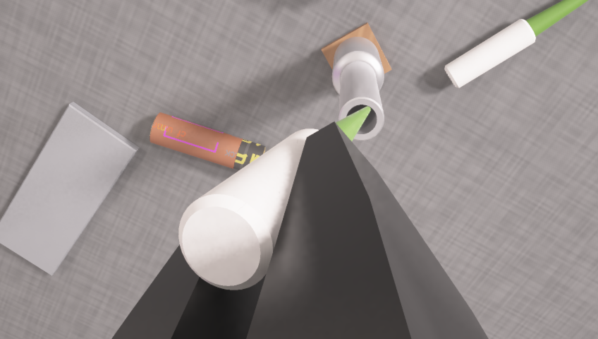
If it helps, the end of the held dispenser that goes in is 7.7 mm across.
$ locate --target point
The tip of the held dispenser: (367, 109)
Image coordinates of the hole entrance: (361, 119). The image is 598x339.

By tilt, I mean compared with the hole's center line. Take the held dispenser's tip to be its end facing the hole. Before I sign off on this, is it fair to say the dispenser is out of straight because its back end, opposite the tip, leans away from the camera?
No
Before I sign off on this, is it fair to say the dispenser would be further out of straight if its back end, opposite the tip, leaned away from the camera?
No
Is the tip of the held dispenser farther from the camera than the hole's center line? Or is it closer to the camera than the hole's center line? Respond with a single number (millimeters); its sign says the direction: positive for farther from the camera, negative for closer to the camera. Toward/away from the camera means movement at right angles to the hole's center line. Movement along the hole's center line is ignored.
-7
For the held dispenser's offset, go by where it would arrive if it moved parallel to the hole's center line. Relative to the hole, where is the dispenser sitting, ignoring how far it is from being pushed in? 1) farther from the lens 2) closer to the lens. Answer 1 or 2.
2
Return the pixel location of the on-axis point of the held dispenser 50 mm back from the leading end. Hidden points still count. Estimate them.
(311, 162)
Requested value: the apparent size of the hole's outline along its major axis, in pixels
31 px
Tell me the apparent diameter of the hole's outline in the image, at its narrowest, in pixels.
29 px
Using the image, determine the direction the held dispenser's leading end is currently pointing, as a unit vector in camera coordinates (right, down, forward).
[0.30, -0.27, 0.91]
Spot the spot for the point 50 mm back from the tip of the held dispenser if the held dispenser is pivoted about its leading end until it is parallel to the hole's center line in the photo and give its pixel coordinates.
(378, 195)
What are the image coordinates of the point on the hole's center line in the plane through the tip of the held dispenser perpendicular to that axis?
(362, 136)
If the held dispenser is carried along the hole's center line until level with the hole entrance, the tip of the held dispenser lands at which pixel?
(365, 94)
